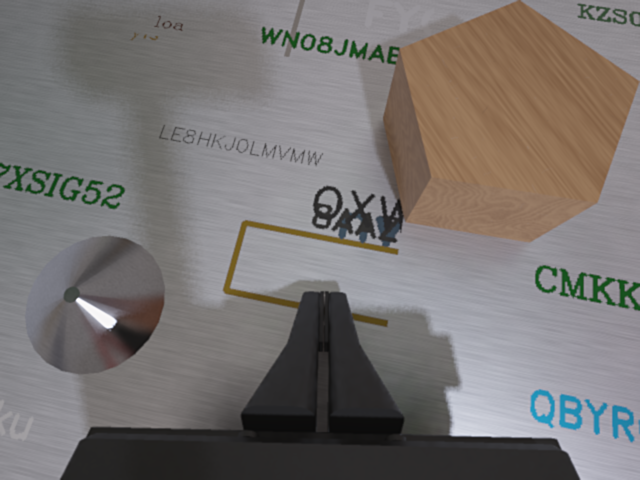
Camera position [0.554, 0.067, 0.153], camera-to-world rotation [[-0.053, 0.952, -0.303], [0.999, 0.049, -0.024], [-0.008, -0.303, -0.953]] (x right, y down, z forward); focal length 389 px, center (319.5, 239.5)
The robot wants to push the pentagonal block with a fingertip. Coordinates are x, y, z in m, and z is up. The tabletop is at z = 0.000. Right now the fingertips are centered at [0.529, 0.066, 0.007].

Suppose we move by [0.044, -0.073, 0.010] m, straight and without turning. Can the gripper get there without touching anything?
Yes

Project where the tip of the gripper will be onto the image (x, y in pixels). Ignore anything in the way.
[90, 415]

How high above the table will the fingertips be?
0.017 m

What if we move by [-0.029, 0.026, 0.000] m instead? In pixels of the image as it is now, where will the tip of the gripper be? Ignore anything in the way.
[393, 227]

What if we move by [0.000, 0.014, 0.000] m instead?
[362, 297]

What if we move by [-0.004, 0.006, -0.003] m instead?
[340, 286]
